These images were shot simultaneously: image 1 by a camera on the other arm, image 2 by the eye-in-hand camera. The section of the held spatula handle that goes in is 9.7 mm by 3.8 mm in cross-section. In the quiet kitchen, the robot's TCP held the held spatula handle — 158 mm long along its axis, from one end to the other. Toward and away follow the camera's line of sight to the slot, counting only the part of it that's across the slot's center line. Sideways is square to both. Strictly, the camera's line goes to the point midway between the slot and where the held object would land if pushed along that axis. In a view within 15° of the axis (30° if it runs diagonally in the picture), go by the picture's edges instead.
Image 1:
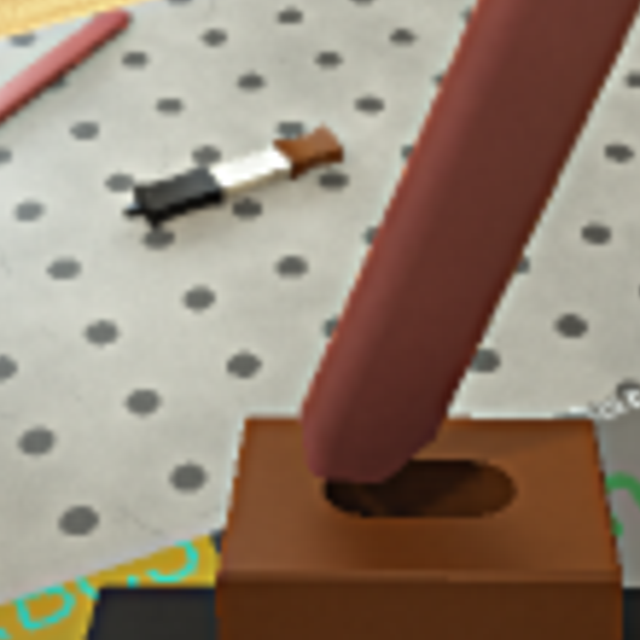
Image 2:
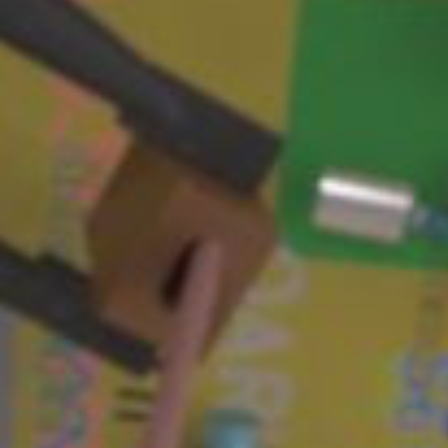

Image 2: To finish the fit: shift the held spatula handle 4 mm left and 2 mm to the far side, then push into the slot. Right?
No. Tilt the held spatula handle's back end 20° right and 9° to the near side, pivoting on its leading end. Twist it 24° clockwise, as seen from its back end. Then make that move, and push it straight in.
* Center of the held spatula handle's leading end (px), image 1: (347, 468)
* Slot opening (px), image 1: (419, 488)
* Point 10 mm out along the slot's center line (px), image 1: (419, 348)
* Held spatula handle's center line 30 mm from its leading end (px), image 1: (527, 75)
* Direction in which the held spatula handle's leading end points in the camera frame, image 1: [-0.36, 0.85, 0.40]
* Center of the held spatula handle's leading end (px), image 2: (209, 255)
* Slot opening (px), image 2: (190, 277)
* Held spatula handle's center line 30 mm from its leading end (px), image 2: (175, 382)
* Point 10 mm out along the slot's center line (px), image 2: (198, 301)
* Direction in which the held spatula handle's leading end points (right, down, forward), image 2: [0.25, -0.66, 0.71]
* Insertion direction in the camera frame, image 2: [-0.01, -0.46, 0.89]
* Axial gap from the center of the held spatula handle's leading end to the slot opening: 1 mm
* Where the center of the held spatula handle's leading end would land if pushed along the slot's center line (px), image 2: (209, 252)
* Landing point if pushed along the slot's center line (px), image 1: (347, 483)
